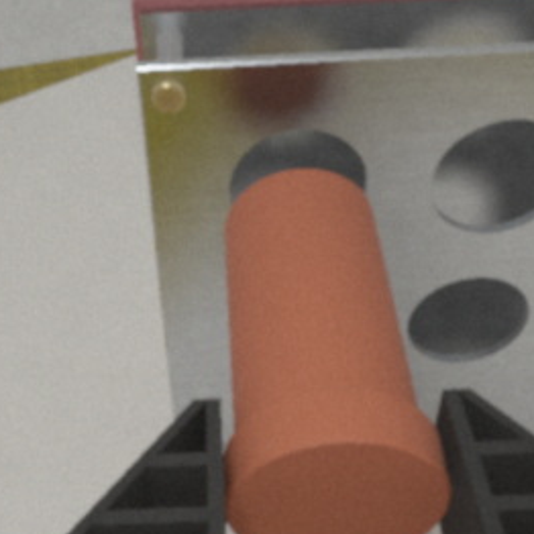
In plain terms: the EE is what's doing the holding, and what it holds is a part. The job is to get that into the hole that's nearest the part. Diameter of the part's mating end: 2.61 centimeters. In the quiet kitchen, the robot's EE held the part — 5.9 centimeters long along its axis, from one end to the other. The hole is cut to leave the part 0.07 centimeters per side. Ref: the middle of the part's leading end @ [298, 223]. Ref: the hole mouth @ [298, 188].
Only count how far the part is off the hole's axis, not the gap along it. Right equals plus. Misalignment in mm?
-1 mm
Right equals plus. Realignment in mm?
1 mm
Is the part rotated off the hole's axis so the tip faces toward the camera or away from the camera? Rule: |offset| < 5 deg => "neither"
neither
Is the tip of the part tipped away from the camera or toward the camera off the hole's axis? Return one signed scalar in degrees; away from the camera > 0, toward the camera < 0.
0.0
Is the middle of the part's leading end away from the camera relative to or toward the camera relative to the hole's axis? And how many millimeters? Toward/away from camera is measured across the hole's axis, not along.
toward, 9 mm
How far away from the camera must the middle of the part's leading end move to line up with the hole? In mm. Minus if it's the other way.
9
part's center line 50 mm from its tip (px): [329, 453]
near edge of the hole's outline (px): [290, 130]
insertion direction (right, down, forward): [-0.01, -0.72, 0.69]
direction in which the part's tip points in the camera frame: [-0.01, -0.72, 0.69]
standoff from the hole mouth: 22 mm
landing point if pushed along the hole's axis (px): [288, 150]
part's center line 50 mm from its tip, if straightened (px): [329, 453]
